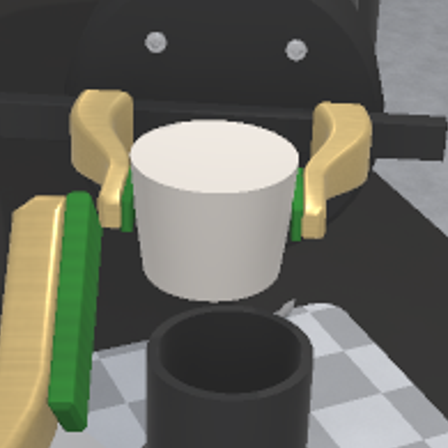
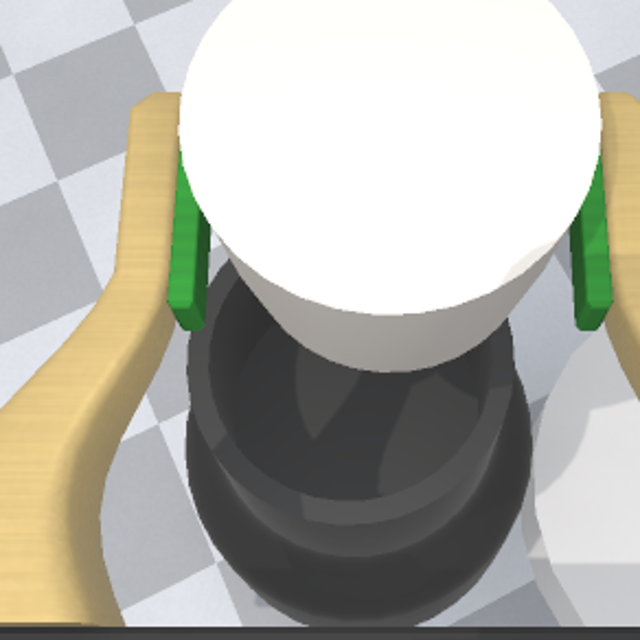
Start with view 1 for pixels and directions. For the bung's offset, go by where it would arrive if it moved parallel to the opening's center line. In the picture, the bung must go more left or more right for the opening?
More right

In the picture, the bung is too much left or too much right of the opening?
Too much left

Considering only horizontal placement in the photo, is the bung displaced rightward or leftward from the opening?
It's displaced leftward.

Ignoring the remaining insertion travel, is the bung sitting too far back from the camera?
No.

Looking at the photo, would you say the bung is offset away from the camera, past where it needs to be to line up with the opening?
No
